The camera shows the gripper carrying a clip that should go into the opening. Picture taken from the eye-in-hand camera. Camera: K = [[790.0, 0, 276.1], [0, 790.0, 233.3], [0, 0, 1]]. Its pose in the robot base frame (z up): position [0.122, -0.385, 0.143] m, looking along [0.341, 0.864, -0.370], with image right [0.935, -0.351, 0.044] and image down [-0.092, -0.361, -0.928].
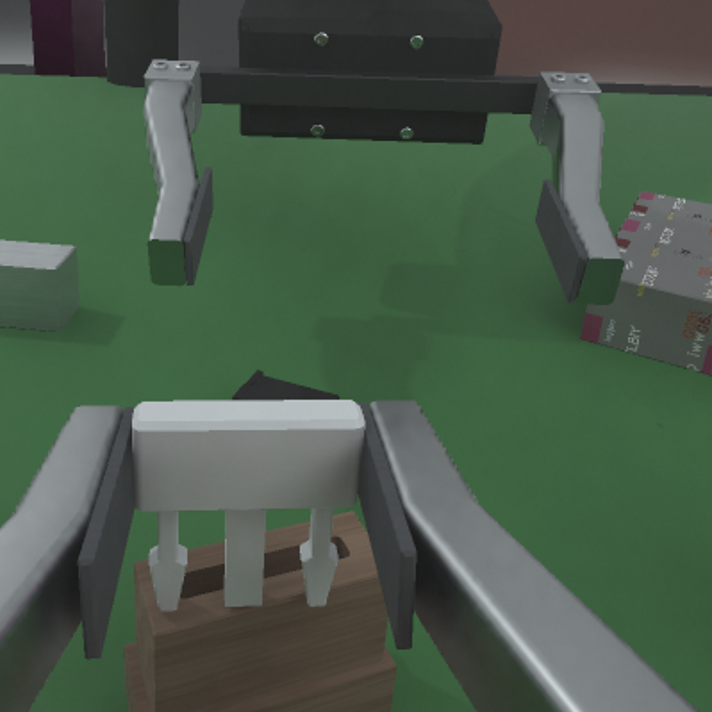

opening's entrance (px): x=264, y=565
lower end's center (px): x=242, y=598
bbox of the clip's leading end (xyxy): [158, 586, 326, 611]
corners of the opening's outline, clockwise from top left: x=171, y=576, x=339, y=535, x=352, y=556, x=179, y=600
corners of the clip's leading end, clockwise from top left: x=160, y=590, x=322, y=586, x=326, y=605, x=158, y=611
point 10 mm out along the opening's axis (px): x=266, y=521
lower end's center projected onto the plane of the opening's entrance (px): x=242, y=601
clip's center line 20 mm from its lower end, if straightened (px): x=246, y=504

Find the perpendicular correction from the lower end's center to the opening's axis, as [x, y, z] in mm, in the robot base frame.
[6.2, 6.3, 0.0]

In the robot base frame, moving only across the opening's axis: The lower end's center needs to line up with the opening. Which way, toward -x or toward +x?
+x

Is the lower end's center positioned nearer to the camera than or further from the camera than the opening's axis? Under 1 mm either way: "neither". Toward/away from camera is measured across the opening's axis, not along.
nearer

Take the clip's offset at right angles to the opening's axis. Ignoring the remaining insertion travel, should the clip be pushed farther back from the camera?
Yes.

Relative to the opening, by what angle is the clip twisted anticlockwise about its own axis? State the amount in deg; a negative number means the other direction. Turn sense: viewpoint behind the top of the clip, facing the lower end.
-16

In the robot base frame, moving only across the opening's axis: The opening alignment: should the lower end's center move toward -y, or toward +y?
+y

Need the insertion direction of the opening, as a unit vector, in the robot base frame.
[0.00, 0.00, -1.00]

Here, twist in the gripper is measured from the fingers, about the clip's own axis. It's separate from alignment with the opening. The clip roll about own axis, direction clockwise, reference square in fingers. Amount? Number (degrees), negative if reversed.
-2
